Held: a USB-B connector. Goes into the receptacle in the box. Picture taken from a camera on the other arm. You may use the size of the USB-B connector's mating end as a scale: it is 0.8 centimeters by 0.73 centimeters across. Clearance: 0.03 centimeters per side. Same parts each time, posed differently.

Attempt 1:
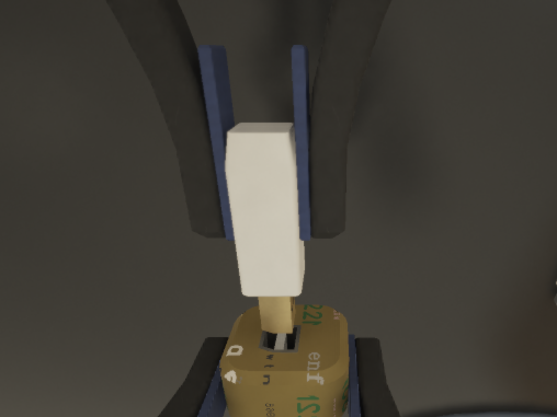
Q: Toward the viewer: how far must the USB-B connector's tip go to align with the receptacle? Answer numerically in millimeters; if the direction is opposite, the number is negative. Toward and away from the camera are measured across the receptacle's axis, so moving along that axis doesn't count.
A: 0.0
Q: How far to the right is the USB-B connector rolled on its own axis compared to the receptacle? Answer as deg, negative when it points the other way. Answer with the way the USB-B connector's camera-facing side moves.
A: 0
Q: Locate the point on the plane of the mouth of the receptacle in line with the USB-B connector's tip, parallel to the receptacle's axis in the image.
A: x=280, y=338

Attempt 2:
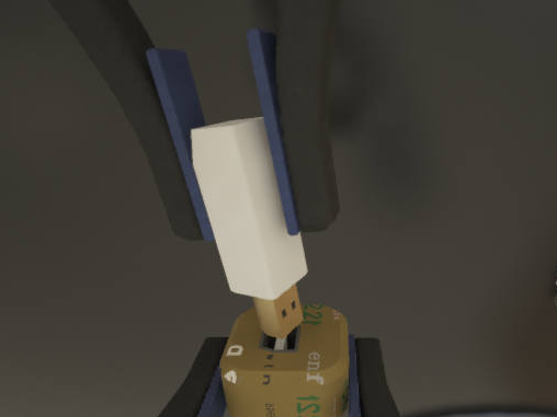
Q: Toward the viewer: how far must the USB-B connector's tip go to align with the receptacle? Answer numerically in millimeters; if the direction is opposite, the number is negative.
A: -3.2
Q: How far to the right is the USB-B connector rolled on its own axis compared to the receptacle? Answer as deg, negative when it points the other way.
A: -30
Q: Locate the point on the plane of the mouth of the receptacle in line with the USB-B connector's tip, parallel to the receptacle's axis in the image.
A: x=282, y=346

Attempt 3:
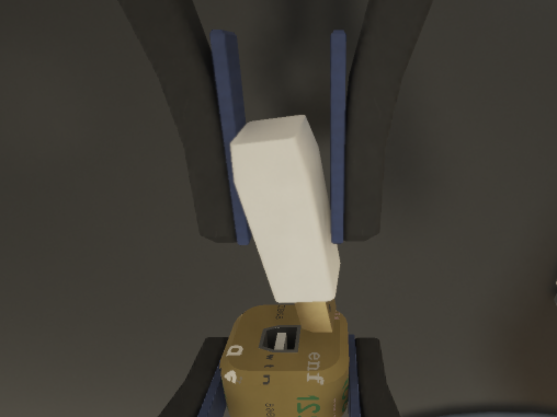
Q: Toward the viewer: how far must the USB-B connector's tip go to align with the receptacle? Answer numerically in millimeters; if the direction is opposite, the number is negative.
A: -2.8
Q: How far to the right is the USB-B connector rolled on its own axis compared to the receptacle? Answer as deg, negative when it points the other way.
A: -7
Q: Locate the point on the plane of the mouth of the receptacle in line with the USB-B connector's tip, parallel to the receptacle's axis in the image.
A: x=319, y=342

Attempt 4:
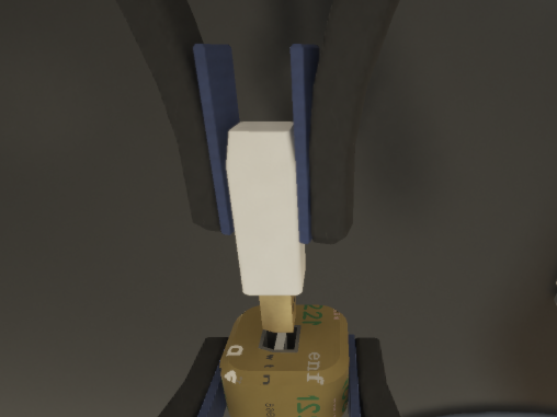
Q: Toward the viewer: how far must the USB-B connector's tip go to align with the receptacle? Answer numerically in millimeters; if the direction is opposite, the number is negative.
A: 0.1
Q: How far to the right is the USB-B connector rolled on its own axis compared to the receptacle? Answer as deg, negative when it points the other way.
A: 0
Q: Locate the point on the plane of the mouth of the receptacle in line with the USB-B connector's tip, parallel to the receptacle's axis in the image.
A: x=281, y=337

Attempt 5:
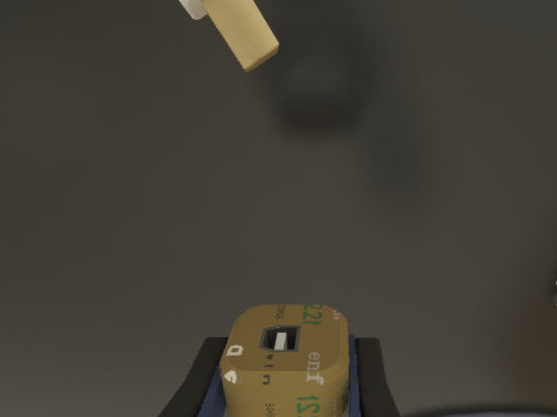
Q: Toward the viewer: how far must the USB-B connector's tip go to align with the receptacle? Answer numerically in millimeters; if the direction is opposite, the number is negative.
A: 4.6
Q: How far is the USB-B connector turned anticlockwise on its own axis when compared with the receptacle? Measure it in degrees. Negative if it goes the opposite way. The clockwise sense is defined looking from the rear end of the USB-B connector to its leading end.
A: 12
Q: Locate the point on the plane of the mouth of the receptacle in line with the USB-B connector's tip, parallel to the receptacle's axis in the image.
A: x=283, y=326

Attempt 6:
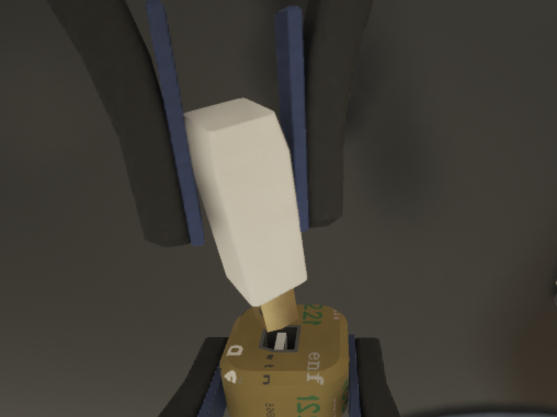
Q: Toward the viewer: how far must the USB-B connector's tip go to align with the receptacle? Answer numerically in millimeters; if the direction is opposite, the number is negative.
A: -4.2
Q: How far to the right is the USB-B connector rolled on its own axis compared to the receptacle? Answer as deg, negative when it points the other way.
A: 37
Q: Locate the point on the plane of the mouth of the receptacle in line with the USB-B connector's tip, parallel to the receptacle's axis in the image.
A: x=278, y=350

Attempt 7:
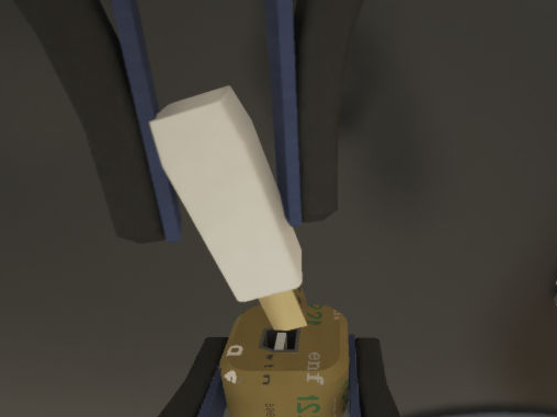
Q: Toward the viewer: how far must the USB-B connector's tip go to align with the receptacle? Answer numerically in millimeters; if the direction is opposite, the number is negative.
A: -8.1
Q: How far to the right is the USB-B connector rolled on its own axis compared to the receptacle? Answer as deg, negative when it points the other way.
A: 4
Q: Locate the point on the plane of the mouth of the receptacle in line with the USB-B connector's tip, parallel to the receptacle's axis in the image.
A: x=293, y=359

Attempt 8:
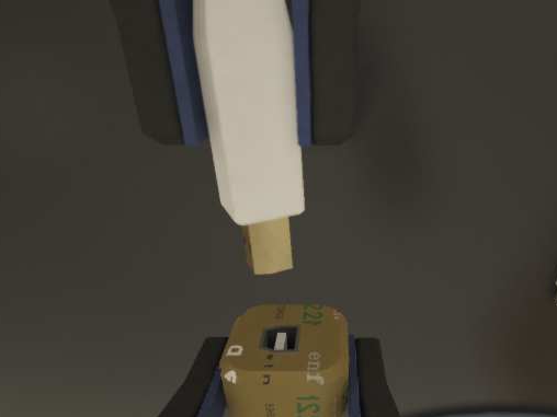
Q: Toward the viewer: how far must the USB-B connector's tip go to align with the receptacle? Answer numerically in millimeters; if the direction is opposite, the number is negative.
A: -6.6
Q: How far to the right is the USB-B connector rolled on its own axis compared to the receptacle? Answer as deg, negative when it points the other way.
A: 27
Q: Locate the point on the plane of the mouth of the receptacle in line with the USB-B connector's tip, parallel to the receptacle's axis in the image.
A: x=277, y=357
